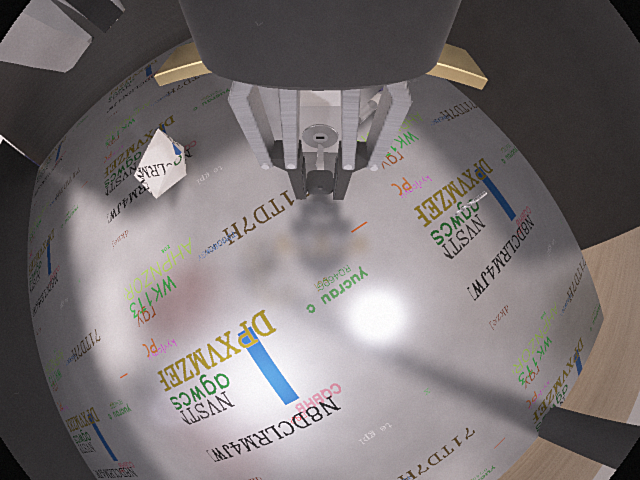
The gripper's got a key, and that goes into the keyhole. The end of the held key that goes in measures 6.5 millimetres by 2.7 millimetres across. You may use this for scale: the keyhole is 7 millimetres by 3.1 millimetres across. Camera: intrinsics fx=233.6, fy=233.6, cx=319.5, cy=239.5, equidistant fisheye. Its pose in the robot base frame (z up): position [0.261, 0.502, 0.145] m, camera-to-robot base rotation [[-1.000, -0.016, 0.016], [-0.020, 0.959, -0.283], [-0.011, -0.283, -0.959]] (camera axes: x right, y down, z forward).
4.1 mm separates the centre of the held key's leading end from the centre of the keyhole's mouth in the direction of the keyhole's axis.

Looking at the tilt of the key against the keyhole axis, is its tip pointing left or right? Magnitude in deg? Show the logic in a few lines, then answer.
Tip at [319, 145]
30 mm back along its center line: [319, 173]
If it were straight, that would be at [318, 174]
The difference has a component of 1.4 px right
At about 1.29 px/mm, that's 1.4 / 1.29 = 1.1 mm
Its tail end leans asin(1.1 / 30) = 2° that way, so its tip points left
Answer: 2 degrees left
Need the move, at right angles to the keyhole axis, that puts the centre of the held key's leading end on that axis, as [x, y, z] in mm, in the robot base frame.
[-0.8, 0.0, 5.1]
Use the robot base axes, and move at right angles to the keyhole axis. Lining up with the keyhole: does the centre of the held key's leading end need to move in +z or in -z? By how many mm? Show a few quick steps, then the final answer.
Move right ≈ 0.7 mm, along [-1.00, 0.00, -0.03]
Move away from the camera ≈ -5.1 mm, along [0.03, 0.00, -1.00]
z: 0.7 × -0.03 + -5.1 × -1.0 = 5.1 mm
Answer: 5.1 mm +z
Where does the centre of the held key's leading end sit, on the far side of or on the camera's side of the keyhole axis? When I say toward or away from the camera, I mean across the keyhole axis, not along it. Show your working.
Tip at [319, 145], keyhole at [320, 137]
Gap along the axis ≈ 4.1 mm
Pushed straight in, it lands at [319, 141]
Its miss has a component of 3.9 px away from the camera
Scale that way ≈ 0.76 px/mm
Offset = 3.9 / 0.76 = 5.1 mm
Answer: Far side
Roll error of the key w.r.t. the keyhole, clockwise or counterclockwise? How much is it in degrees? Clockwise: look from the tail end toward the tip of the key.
Hard to tell from this view: somewhere between 17 degrees clockwise and 30 degrees counterclockwise. I'd look again from closer, or from another side.
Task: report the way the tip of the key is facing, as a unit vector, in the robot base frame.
[0.04, -1.00, -0.04]
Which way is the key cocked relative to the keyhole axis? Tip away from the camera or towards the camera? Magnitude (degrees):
2 degrees away
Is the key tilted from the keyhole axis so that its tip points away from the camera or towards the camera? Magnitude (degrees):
2 degrees away
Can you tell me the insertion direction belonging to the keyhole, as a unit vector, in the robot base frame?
[0.00, -1.00, 0.00]
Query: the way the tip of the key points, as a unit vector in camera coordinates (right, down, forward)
[-0.02, -0.95, 0.32]
